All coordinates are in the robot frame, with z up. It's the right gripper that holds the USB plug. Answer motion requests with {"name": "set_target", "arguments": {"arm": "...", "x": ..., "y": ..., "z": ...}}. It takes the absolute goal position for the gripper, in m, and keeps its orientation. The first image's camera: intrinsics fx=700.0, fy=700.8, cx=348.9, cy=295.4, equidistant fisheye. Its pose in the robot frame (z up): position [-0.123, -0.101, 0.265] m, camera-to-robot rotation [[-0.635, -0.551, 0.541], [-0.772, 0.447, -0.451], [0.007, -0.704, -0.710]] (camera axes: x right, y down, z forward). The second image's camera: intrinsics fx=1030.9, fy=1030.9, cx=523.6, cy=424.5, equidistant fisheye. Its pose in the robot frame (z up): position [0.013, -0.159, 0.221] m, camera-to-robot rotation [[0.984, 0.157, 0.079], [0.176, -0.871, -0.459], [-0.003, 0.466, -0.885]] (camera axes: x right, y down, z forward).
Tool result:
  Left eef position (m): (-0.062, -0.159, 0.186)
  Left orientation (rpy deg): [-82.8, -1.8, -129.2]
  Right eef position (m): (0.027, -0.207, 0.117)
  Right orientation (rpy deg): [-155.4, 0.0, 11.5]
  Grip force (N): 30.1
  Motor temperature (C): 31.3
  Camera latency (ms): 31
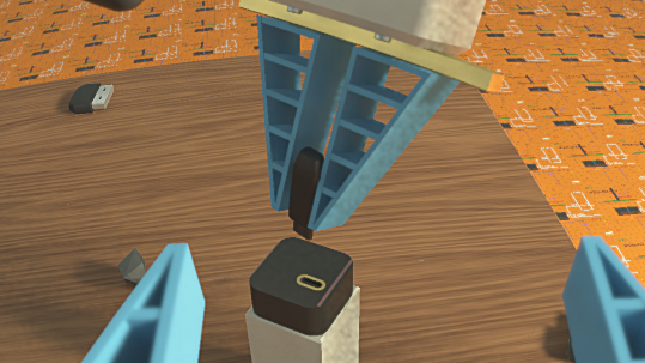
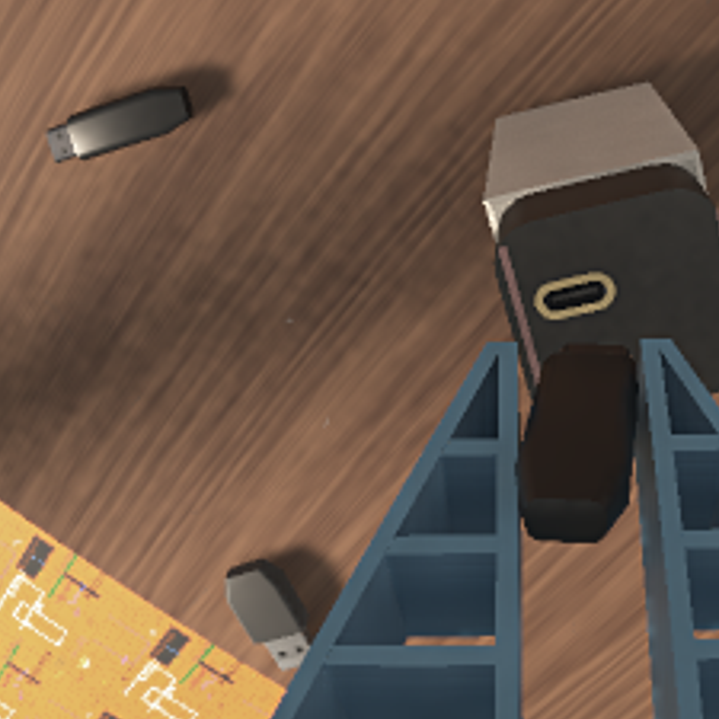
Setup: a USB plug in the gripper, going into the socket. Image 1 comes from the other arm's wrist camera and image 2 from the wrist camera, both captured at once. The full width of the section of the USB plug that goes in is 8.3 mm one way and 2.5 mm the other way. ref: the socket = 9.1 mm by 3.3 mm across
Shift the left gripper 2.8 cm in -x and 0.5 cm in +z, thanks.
{"name": "set_target", "arguments": {"arm": "left", "x": -0.090, "y": -0.159, "z": 0.191}}
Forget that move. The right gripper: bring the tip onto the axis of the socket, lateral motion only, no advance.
{"name": "set_target", "arguments": {"arm": "right", "x": 0.026, "y": -0.209, "z": 0.117}}
